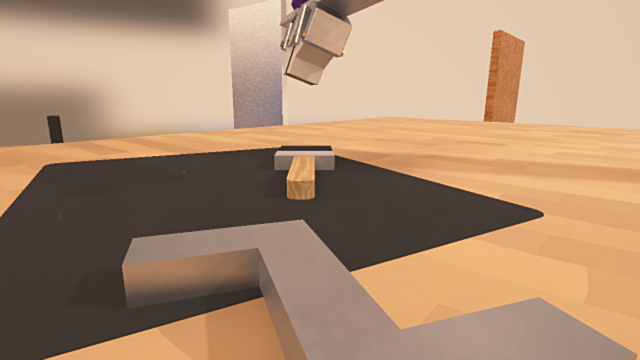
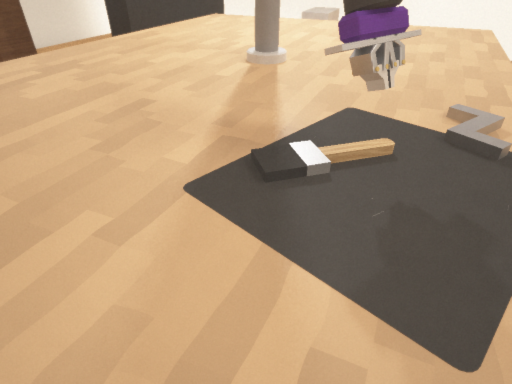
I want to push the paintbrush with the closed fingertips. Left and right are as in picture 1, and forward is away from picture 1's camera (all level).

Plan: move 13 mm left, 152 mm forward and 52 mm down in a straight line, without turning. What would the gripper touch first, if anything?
Nothing
